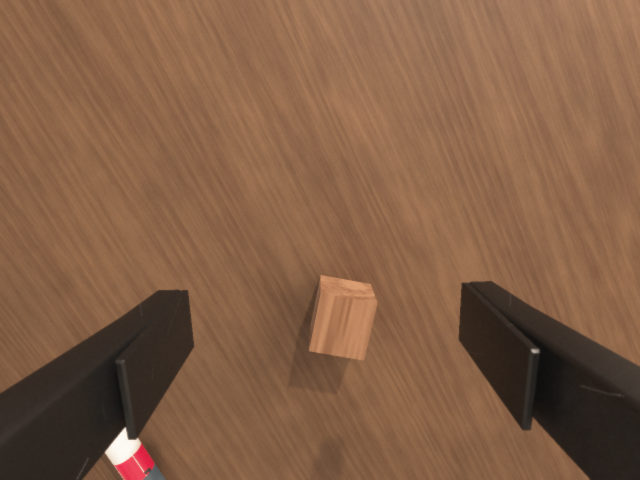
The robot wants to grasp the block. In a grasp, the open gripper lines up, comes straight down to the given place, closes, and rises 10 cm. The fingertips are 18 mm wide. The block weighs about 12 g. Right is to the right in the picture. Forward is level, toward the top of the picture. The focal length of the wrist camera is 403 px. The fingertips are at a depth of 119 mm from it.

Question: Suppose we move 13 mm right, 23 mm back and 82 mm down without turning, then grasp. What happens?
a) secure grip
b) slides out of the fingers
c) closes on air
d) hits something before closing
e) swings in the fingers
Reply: a

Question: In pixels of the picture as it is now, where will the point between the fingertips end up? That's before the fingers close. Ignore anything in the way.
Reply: (348, 289)

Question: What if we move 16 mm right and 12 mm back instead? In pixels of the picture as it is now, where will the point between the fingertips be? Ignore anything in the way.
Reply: (378, 353)

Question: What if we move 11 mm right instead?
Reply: (362, 314)

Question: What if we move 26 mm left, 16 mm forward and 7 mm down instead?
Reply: (240, 255)

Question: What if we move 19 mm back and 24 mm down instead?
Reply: (324, 335)
